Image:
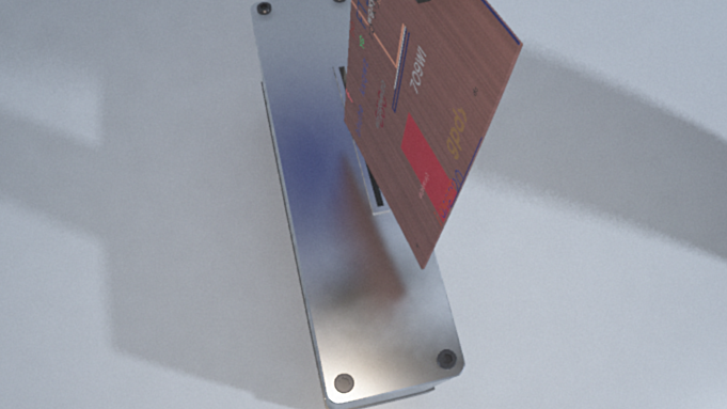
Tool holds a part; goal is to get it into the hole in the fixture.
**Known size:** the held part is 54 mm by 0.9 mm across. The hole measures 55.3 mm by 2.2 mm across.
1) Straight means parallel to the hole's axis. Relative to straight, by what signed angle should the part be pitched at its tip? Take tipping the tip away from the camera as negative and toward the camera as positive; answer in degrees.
-4°
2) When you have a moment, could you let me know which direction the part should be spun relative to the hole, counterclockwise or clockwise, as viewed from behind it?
Clockwise
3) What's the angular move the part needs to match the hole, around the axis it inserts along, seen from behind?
10 degrees clockwise
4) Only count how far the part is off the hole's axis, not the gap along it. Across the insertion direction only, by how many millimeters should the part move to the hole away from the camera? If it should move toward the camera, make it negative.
+25.0 mm
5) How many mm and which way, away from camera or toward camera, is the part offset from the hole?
25.0 mm toward the camera.
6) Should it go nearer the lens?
No
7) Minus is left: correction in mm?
-9.3 mm
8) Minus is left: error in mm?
9.3 mm
